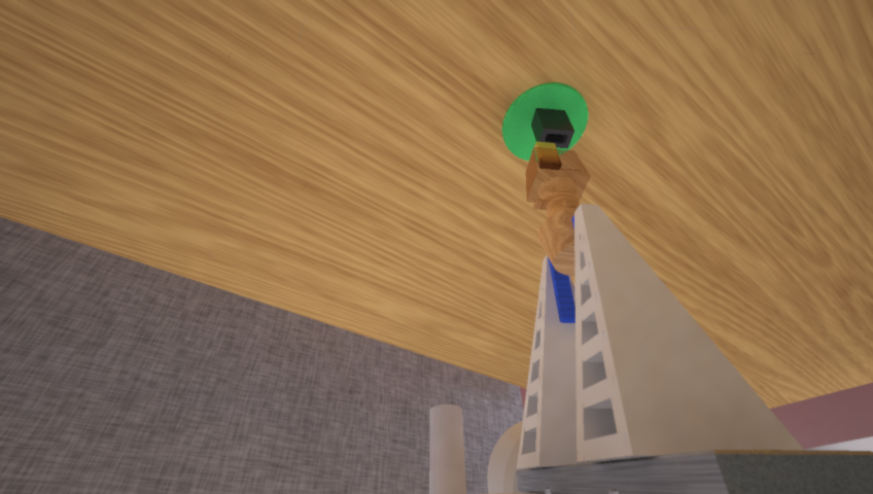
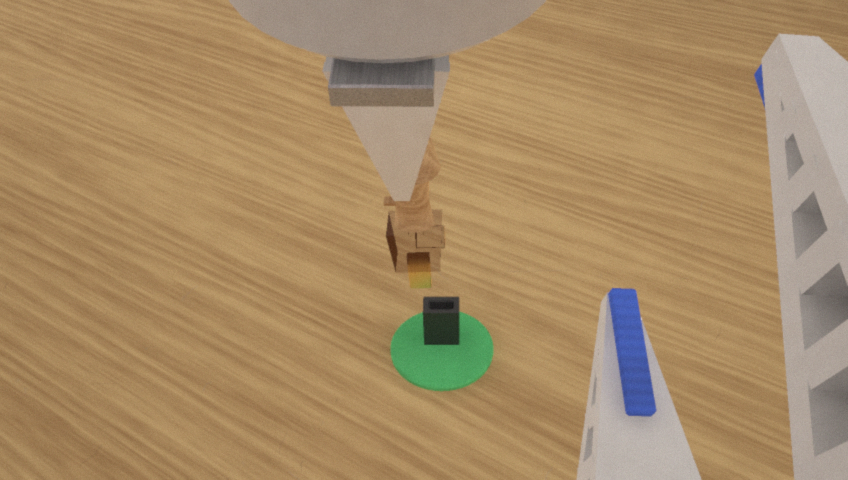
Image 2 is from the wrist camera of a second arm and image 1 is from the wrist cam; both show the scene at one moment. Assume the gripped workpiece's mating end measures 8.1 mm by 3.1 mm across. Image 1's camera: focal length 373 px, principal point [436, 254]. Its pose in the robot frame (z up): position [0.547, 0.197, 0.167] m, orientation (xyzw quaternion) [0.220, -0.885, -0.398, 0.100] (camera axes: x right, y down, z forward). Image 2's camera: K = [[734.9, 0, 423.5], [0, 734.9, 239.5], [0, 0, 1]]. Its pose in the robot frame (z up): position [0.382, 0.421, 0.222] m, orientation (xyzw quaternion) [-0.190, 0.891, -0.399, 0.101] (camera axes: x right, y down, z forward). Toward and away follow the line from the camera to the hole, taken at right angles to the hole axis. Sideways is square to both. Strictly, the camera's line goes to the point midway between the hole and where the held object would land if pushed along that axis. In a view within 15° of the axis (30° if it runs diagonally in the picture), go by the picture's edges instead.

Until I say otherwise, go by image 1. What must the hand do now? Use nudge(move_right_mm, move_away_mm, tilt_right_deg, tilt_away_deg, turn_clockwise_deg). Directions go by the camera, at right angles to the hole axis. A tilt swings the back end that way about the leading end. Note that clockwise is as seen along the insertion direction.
nudge(5.1, 5.3, 1, 3, 0)
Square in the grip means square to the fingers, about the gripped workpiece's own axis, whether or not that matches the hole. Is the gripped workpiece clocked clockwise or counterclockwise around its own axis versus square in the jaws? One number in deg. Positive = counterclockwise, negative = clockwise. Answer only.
1
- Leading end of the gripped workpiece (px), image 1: [544, 145]
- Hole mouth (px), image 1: [556, 138]
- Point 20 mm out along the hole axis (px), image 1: [566, 166]
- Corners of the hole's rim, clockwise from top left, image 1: [547, 134], [567, 135], [564, 143], [544, 141]
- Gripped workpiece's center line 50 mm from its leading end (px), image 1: [569, 228]
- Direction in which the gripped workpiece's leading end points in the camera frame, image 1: [0.04, -0.73, 0.68]
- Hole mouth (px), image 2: [441, 304]
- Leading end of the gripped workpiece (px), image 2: [421, 285]
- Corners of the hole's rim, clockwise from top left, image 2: [429, 301], [452, 301], [452, 308], [429, 308]
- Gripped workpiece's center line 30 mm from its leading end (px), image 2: [414, 221]
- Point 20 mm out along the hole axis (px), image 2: [440, 265]
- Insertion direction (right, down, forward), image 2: [0.03, 0.75, 0.66]
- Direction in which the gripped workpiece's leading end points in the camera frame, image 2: [0.07, 0.76, 0.64]
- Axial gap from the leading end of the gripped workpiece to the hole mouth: 8.6 mm
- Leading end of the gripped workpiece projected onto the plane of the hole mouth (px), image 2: [421, 301]
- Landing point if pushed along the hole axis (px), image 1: [540, 134]
